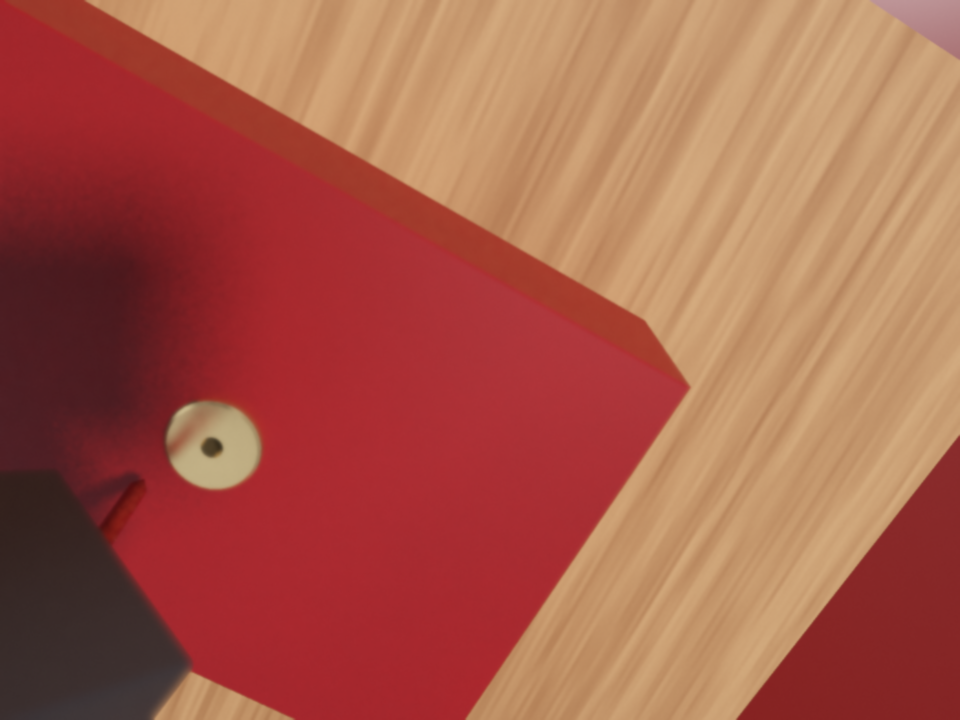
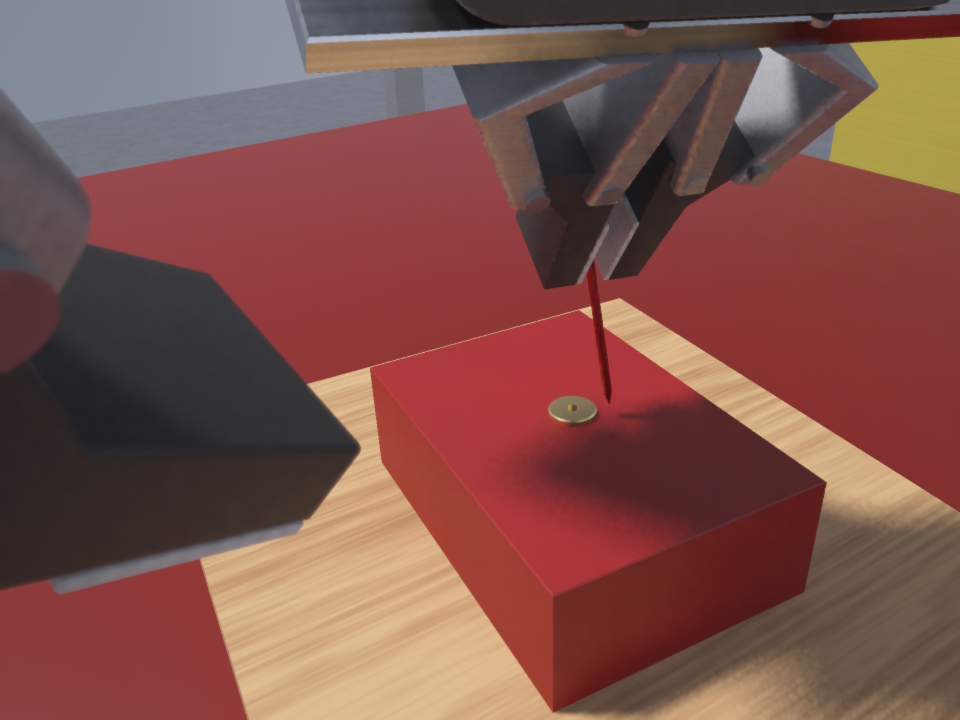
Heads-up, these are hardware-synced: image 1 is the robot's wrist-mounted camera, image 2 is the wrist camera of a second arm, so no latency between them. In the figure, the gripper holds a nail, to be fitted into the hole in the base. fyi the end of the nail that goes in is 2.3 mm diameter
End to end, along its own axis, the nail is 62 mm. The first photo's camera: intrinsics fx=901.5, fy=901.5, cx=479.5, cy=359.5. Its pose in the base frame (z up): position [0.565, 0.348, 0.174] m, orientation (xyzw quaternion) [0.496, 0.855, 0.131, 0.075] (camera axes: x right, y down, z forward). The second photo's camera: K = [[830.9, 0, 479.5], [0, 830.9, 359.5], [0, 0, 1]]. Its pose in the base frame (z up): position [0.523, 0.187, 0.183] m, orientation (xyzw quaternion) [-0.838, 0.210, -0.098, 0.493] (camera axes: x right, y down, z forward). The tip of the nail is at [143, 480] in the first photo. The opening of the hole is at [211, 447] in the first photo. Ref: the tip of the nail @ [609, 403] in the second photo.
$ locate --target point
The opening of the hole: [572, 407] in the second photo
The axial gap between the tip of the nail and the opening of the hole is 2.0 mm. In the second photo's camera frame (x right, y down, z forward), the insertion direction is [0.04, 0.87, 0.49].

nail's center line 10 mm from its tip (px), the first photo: [123, 509]
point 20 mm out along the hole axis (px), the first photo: [160, 519]
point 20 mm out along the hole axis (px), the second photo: [573, 340]
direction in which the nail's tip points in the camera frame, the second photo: [0.19, 0.85, 0.49]
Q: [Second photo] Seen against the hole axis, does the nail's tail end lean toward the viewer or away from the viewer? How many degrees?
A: 1° toward
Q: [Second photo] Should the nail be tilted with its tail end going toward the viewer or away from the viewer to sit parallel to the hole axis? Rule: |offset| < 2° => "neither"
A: neither
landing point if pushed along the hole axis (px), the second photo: [608, 410]
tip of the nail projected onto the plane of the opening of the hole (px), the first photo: [149, 473]
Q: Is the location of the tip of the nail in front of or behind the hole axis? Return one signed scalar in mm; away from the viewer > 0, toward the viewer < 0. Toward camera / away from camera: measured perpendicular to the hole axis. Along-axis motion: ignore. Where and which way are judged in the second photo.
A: -0.5
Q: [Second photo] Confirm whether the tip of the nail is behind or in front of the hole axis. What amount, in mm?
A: 0.5 mm in front
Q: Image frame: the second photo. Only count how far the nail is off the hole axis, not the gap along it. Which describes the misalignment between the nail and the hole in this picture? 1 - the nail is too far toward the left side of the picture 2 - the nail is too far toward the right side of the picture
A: 2
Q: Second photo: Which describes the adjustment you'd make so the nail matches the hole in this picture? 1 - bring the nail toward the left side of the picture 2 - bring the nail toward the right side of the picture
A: 1
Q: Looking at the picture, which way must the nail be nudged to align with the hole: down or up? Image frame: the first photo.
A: Up
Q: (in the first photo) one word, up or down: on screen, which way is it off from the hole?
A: down
